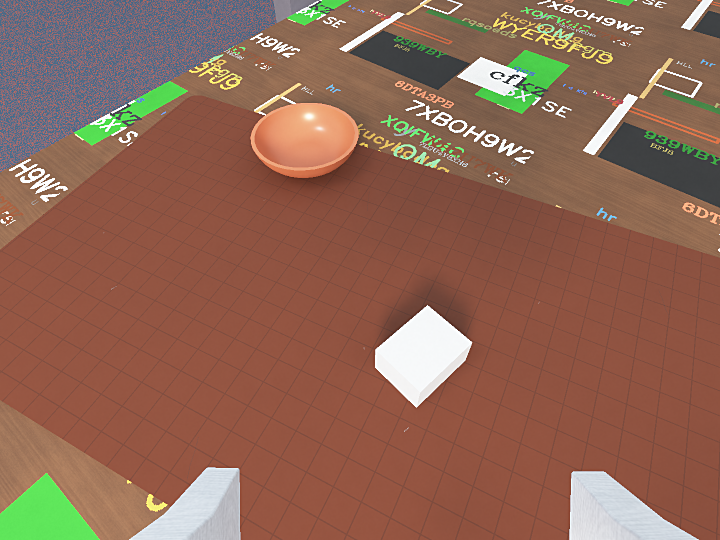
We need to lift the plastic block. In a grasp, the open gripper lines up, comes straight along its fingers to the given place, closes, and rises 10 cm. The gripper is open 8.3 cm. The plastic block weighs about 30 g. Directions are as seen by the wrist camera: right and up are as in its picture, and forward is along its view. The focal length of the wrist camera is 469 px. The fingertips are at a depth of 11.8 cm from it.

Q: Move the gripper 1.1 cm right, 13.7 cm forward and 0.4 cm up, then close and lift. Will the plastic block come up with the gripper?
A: No

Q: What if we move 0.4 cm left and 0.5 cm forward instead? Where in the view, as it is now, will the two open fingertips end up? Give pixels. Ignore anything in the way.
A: [228, 499] and [546, 503]

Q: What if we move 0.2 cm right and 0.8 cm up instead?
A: [247, 476] and [577, 480]

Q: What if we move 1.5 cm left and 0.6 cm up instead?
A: [181, 486] and [510, 489]

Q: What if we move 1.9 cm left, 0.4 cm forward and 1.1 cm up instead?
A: [170, 458] and [490, 461]
